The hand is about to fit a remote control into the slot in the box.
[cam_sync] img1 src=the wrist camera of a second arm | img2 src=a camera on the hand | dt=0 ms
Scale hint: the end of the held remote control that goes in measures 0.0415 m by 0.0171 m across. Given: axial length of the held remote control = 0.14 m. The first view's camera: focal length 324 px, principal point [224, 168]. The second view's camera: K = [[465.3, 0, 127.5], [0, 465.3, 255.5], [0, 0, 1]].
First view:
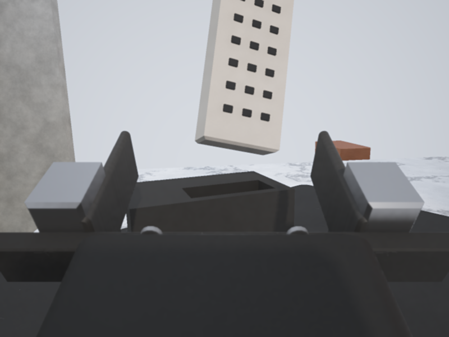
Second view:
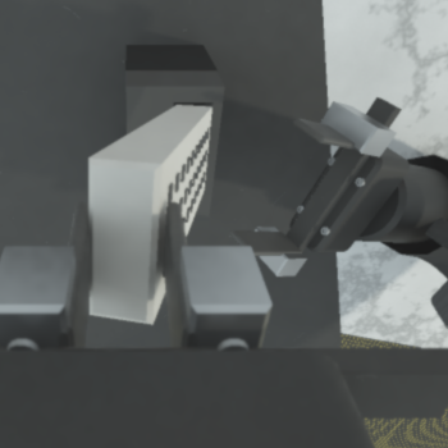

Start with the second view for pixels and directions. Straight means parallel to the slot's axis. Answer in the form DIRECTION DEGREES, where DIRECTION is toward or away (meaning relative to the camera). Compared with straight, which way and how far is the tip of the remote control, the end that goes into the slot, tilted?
away 17

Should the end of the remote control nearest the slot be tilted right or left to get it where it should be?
left

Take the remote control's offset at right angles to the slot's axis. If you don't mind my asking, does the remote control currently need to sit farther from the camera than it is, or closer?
farther

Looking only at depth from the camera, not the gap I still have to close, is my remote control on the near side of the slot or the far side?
It's on the near side.

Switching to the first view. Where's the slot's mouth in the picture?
[228, 188]

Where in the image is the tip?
[236, 148]

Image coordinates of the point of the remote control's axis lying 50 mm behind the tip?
[246, 57]

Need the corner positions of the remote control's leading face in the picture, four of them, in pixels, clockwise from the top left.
[197, 143], [205, 139], [275, 152], [263, 155]

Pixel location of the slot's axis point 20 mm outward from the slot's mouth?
[227, 150]

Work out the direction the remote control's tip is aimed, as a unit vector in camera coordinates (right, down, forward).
[-0.11, 0.99, -0.12]

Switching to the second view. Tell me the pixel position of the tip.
[191, 148]

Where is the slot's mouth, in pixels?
[190, 143]

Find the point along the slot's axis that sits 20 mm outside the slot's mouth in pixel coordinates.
[194, 158]

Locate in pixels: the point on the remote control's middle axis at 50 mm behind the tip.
[176, 169]

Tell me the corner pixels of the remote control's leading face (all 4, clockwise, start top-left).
[180, 107], [209, 109], [201, 186], [174, 184]

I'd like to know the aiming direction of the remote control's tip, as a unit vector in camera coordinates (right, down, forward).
[0.24, -0.38, 0.89]

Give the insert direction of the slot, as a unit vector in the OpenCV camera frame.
[0.00, -0.60, 0.80]

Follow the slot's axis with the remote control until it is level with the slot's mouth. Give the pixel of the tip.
[187, 132]

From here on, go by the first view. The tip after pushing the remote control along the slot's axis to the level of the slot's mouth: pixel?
[237, 186]

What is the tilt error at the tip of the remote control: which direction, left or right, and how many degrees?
Left, 7°

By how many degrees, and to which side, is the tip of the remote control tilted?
7° to the left
